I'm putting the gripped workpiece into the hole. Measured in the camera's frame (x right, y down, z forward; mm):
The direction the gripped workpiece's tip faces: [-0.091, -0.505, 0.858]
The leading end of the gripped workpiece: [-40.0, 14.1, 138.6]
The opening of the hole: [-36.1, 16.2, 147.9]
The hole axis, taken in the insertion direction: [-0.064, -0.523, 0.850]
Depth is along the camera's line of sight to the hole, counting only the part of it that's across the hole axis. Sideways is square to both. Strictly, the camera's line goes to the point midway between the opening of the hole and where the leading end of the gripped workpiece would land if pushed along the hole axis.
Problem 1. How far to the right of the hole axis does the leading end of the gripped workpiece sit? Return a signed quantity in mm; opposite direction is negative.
-6.2

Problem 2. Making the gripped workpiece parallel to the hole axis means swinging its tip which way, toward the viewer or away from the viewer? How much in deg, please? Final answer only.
toward, 2°

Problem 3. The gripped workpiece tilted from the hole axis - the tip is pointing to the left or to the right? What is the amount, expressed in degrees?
left, 1°

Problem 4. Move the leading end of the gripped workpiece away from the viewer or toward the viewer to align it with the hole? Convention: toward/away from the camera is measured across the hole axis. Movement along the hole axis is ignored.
away
